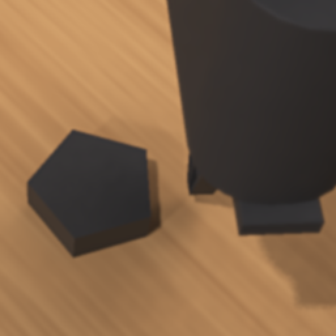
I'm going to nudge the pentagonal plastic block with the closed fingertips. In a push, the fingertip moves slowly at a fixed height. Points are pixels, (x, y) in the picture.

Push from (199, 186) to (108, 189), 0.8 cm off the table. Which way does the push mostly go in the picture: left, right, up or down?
left

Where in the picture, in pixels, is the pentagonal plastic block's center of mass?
(93, 192)

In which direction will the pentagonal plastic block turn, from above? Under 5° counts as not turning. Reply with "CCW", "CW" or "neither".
neither
